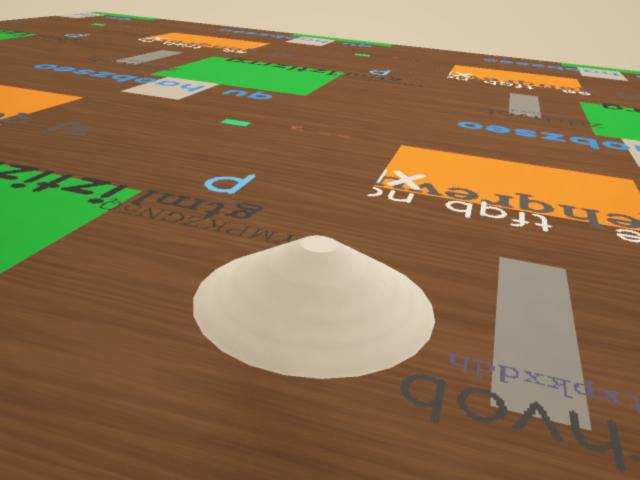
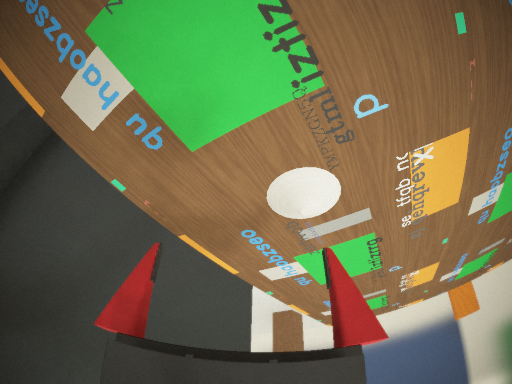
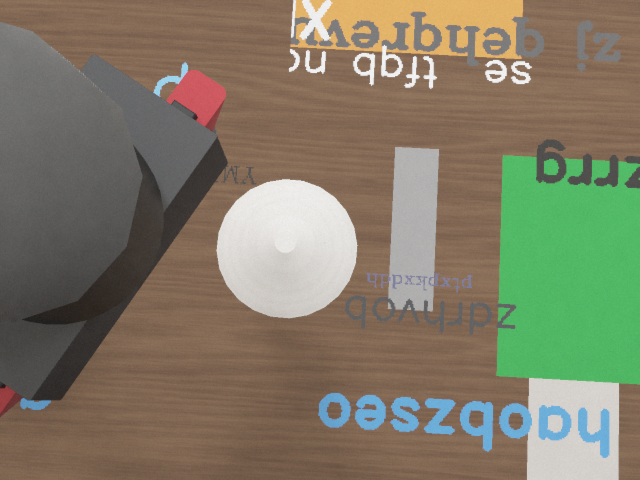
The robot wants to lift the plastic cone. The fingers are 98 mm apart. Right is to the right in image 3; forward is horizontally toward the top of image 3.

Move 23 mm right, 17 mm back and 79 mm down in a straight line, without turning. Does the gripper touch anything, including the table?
Yes
